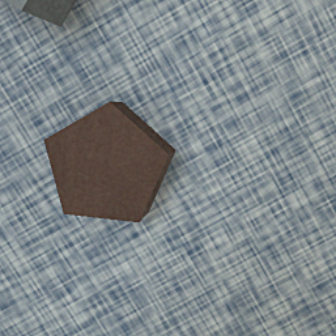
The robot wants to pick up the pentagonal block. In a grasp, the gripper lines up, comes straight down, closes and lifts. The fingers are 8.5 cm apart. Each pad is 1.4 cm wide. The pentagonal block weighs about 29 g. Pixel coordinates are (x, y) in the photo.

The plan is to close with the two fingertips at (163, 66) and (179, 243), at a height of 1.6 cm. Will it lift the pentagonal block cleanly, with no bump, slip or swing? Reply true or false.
false
